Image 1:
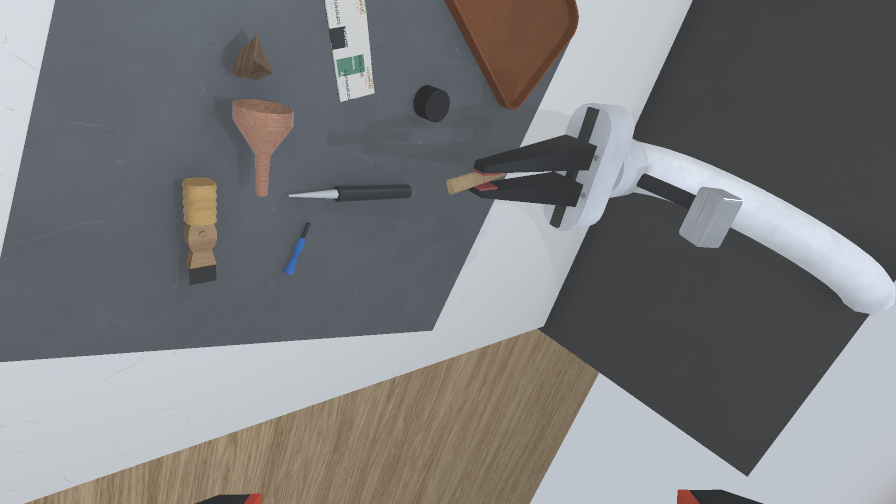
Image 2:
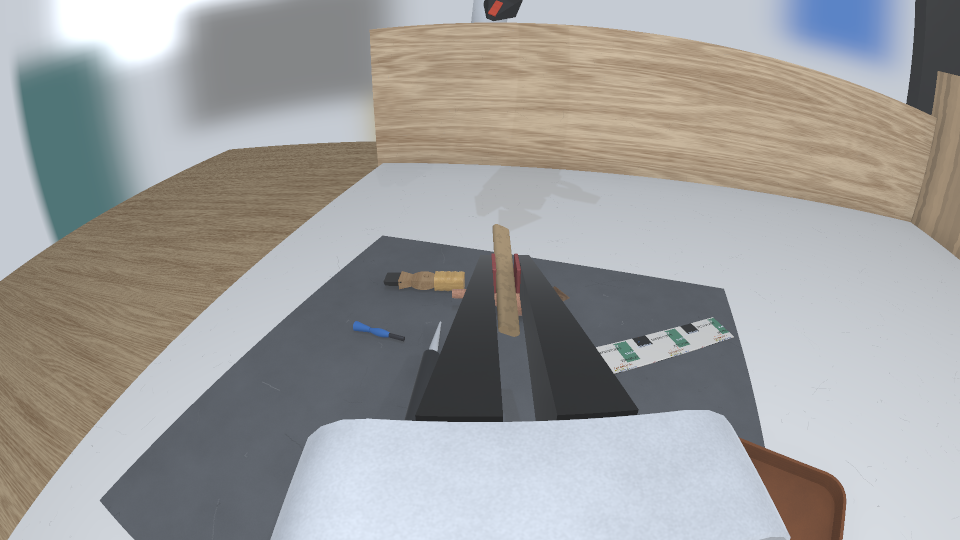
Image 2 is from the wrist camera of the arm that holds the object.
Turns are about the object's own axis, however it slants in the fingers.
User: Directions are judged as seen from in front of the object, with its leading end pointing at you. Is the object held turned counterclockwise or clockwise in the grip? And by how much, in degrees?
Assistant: Counterclockwise, 28°
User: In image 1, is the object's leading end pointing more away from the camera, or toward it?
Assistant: Toward
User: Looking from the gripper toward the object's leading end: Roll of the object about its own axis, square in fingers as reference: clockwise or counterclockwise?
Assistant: Clockwise
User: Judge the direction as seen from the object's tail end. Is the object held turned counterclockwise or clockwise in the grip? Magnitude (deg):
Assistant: Clockwise, 28°
